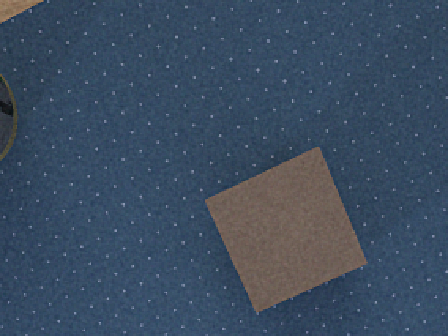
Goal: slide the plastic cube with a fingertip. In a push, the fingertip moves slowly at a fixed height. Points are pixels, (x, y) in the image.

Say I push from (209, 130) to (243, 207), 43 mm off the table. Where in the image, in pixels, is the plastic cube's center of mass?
(286, 233)

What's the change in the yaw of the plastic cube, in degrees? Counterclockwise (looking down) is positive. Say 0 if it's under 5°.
25
